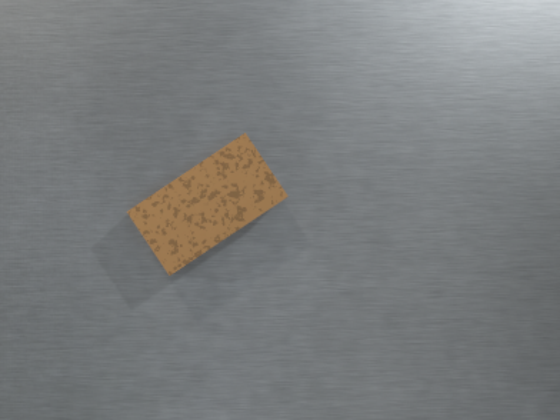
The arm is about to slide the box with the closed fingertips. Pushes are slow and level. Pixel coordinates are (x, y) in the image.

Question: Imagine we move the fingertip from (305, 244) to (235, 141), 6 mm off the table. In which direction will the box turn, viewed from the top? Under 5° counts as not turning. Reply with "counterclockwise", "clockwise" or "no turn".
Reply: counterclockwise

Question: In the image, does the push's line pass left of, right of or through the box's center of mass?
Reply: Right of it

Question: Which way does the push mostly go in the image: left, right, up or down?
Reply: up
